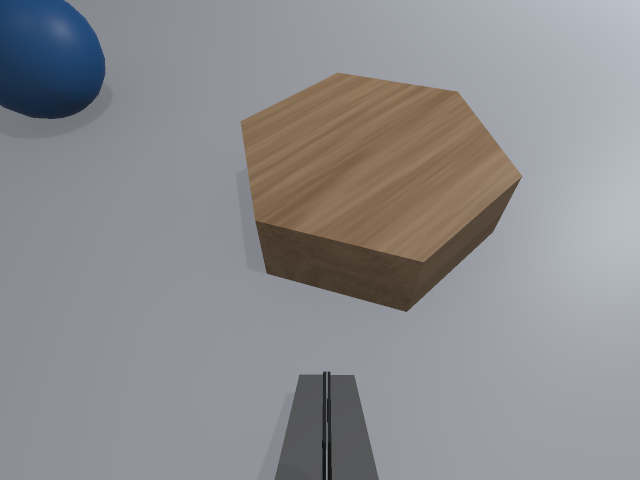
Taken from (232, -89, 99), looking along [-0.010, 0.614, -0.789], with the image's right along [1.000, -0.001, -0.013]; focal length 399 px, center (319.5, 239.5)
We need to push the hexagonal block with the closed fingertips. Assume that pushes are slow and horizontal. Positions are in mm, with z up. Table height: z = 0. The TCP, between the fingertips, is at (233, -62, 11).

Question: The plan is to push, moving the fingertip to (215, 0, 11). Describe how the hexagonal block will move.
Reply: It slides, and turns clockwise by about 30° (seen from above).

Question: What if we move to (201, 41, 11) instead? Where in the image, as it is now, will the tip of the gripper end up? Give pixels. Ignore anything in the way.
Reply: (239, 110)

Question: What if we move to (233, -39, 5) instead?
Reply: (325, 309)

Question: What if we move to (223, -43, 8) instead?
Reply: (286, 318)
